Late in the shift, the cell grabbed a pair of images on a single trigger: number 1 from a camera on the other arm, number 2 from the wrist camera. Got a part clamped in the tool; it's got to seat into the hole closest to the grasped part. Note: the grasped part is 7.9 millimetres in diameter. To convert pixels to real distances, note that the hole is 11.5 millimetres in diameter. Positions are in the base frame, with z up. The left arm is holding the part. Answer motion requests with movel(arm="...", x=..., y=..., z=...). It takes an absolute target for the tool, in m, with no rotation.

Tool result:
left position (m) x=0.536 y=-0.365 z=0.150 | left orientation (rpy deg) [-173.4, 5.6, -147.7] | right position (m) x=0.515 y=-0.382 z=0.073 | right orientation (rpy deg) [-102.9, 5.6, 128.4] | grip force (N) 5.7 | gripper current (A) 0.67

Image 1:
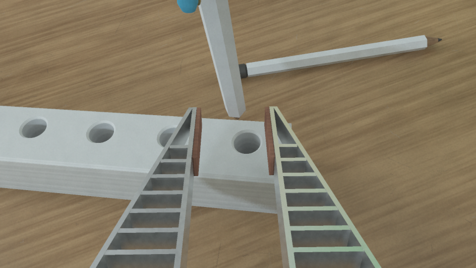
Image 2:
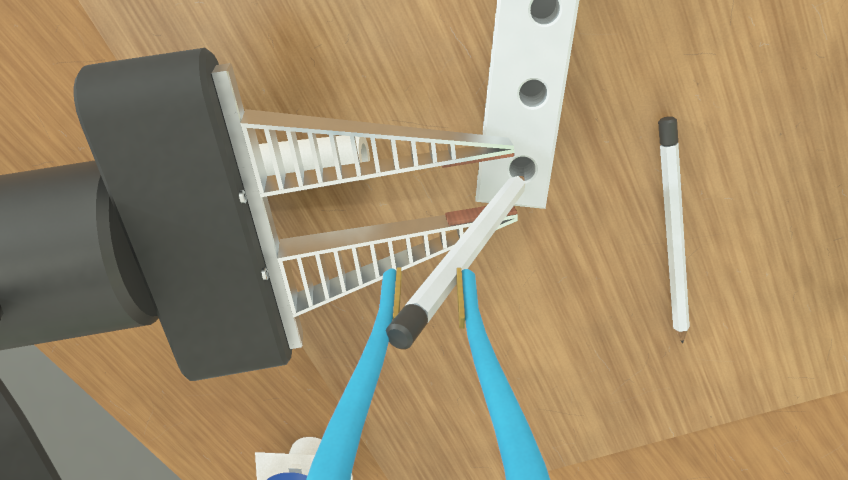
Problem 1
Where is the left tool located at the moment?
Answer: x=0.536 y=-0.365 z=0.150
